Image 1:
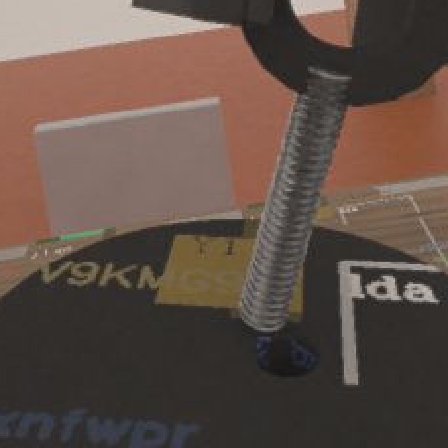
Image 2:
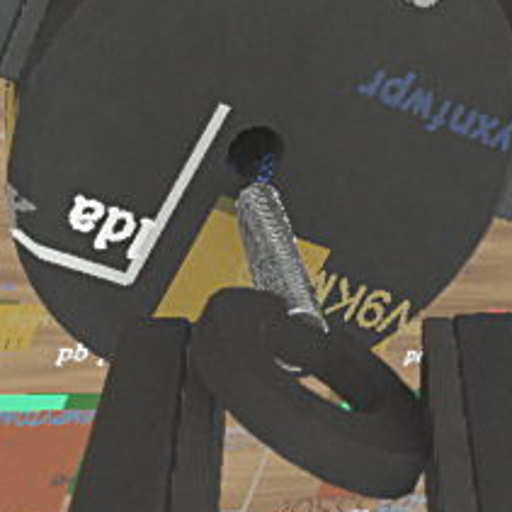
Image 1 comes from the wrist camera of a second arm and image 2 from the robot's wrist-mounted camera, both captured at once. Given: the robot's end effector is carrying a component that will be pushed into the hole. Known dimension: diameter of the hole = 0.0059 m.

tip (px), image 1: (261, 314)
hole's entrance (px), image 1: (287, 354)
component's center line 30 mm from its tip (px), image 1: (336, 45)
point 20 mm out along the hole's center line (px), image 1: (293, 150)
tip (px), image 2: (257, 206)
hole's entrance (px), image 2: (255, 154)
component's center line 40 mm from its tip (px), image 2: (325, 423)
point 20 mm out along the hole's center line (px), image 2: (305, 282)
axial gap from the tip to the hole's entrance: 0.10 cm
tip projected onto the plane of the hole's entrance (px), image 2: (255, 200)
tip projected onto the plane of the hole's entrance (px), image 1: (261, 323)
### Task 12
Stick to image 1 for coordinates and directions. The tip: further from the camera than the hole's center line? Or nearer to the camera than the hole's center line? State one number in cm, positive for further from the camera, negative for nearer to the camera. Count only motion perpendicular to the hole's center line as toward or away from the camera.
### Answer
0.47
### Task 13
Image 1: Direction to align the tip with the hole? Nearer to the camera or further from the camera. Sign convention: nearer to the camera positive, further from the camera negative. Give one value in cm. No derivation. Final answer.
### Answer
0.47
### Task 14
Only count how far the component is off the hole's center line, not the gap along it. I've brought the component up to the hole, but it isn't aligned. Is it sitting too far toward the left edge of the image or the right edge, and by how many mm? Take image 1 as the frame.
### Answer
The left edge, 2.5 mm
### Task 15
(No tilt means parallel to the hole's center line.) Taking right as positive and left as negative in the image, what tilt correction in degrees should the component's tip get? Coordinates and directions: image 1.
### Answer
12°
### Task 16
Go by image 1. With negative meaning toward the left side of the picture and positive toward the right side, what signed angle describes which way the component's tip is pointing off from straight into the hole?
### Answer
-12°
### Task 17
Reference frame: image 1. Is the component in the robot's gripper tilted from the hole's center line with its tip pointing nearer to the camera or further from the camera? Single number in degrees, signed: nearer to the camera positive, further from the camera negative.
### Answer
-10
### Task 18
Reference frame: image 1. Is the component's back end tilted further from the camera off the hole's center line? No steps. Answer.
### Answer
no
